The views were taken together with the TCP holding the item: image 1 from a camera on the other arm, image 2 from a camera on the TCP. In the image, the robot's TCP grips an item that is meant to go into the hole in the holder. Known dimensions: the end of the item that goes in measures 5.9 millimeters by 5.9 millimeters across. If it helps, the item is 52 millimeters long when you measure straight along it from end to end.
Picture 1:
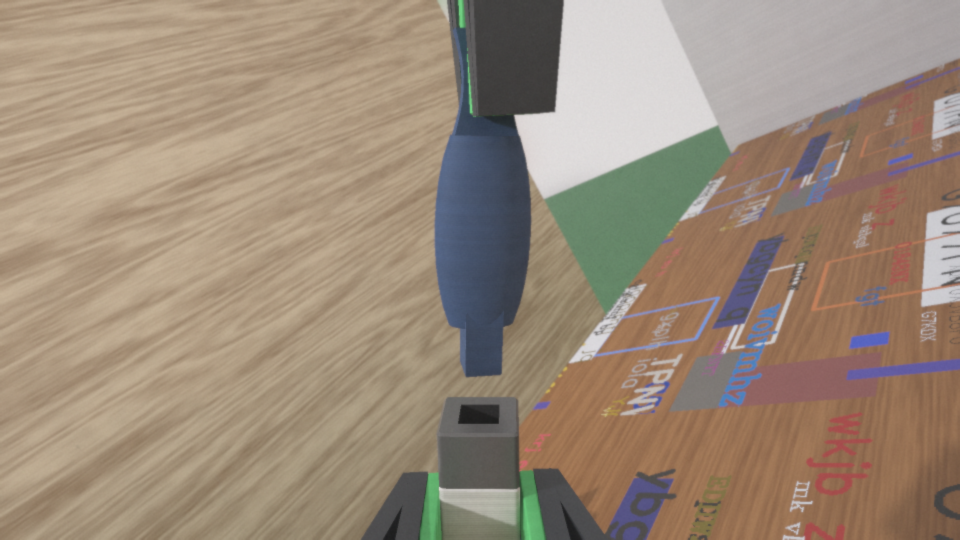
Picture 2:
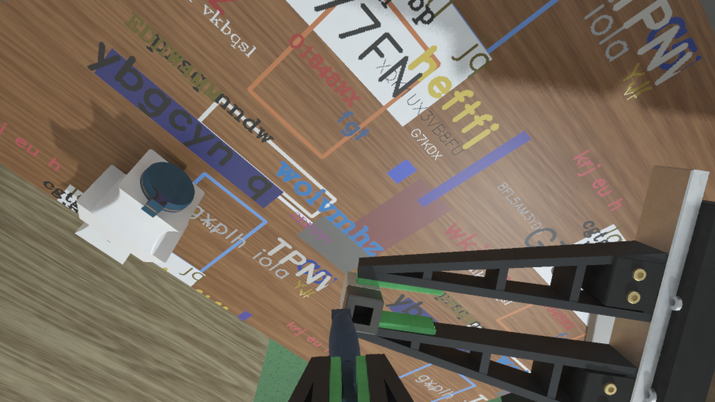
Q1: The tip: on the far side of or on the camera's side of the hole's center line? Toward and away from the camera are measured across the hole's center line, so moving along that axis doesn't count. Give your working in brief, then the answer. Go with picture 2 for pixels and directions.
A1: Picture 2: tip at (341, 317), hole at (362, 315)
Picture 1: tip at (480, 368), hole at (479, 413)
Let g be the gap along the axis, d the offset away from picture 2's camera, and s the offset to the right in picture 2
s ≈ -6.8 mm
In picture 2 it looks -0.3 mm out along the axis: 0.42 g + 0.91 d + 0.05 s = -0.3
In picture 1 it looks 7.2 mm out along the axis: 0.88 g - 0.1 d - 0.46 s = 7.2
Solving: g = 4.4 mm, d = -2.0 mm
So: camera's side

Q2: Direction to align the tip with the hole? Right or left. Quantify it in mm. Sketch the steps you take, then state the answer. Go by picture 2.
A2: Tip at (341, 317), hole at (362, 315)
Gap along the axis ≈ 4.3 mm
Pushed straight in, it lands at (340, 311)
Its miss has a component of 21.2 px left
Scale that way ≈ 3.1 px/mm
Offset = 21.2 / 3.1 = 6.8 mm
So: 6.8 mm right

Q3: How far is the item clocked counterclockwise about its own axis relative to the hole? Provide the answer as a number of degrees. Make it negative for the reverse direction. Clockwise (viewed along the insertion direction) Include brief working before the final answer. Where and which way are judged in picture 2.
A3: Across its tip, its midline runs from (331, 318) to (350, 317)
Matched to the hole, that would run from (331, 316) to (350, 319)
So it's rolled about 13° counterclockwise
So: 13

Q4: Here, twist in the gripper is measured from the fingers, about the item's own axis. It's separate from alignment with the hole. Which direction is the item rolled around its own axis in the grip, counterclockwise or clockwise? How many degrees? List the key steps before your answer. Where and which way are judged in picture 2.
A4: Across its tip, its midline runs from (331, 318) to (350, 317)
Square in the fingers, that would run from (331, 318) to (350, 317)
So it's rolled about 0°
So: 0 degrees

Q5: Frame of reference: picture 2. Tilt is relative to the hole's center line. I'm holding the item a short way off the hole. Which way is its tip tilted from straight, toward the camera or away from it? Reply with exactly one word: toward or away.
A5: away

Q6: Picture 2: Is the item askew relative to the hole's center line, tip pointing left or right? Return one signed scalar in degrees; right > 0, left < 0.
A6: -2
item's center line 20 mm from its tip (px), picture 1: (482, 250)
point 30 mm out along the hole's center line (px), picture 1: (473, 221)
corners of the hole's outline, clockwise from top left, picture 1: (461, 404), (499, 404), (499, 423), (457, 423)
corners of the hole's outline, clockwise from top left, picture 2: (355, 304), (373, 308), (369, 325), (351, 322)
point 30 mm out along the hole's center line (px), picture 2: (369, 365)
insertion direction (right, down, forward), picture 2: [-0.05, -0.17, 0.98]
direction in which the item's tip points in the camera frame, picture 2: [-0.07, -0.13, 0.99]
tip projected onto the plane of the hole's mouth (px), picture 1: (480, 392)

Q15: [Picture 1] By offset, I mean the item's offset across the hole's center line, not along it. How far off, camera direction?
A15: 7.1 mm too far from the camera.
